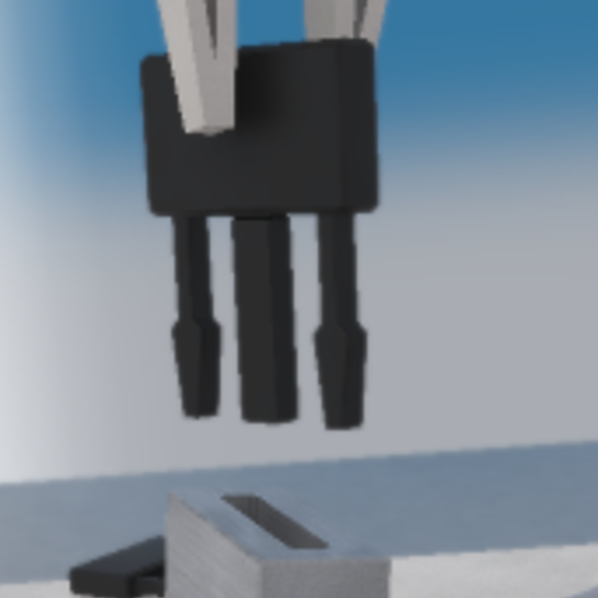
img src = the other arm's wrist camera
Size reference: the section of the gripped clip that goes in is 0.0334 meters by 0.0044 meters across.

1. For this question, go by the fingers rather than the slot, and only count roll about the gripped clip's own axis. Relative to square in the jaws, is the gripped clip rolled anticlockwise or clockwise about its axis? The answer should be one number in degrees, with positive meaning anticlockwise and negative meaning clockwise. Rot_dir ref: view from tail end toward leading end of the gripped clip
29
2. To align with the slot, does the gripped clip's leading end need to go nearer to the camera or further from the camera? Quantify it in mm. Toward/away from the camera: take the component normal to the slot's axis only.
Hard to tell from this view: somewhere between 11.0 mm nearer and 0.0 mm. A closer look or another angle would help.
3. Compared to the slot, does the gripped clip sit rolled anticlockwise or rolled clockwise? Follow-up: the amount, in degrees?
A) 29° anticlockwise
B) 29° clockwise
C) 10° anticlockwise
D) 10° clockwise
A
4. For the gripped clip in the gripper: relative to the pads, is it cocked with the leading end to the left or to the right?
Right
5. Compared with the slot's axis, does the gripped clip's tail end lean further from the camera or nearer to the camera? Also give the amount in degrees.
Further, 2°
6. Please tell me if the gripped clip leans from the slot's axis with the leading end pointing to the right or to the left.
Right
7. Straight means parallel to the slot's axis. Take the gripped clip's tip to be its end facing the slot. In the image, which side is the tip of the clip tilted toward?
Right
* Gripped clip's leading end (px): [270, 422]
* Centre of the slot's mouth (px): [272, 520]
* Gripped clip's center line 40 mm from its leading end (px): [255, 111]
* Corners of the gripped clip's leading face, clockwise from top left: [181, 417], [204, 413], [364, 426], [341, 431]
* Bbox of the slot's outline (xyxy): [217, 494, 334, 549]
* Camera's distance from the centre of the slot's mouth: 27.7 cm
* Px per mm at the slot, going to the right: 7.5
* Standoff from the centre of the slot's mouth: 12.7 mm
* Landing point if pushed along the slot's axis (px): [266, 515]
